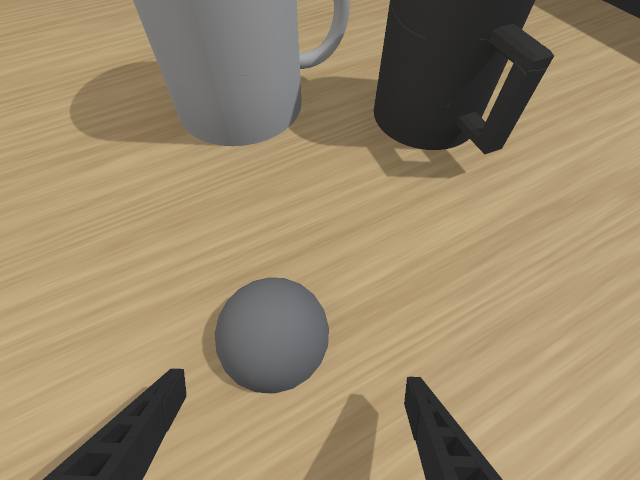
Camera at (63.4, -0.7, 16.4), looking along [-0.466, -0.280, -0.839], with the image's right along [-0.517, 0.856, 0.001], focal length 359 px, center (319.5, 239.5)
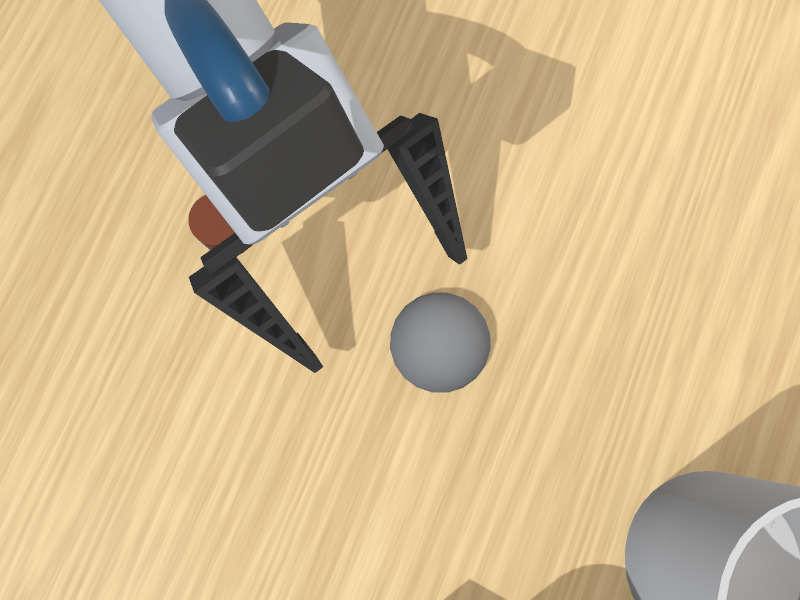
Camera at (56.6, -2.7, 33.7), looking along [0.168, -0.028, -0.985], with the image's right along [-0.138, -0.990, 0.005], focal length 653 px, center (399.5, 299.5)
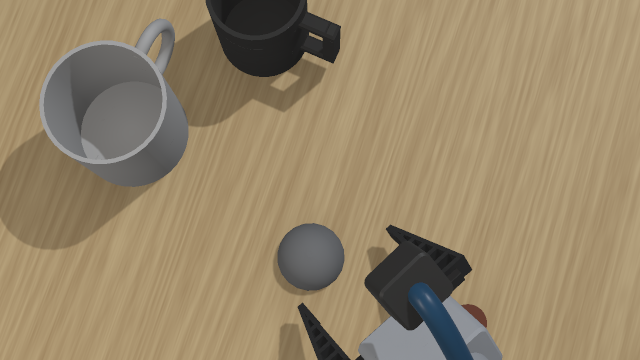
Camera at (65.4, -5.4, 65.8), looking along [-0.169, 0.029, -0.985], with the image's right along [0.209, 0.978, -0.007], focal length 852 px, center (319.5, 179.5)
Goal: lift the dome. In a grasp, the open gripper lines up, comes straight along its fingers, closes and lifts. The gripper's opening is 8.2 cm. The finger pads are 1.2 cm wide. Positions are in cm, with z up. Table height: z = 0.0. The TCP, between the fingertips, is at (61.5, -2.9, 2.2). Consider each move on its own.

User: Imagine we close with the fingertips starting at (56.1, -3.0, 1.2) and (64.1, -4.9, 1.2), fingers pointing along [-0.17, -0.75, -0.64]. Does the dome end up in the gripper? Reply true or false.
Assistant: false

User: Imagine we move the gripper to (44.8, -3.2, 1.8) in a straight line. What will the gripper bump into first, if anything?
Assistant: The dome

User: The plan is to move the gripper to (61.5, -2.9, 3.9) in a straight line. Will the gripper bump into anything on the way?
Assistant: No.

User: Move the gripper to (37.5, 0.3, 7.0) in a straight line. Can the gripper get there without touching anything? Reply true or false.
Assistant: false
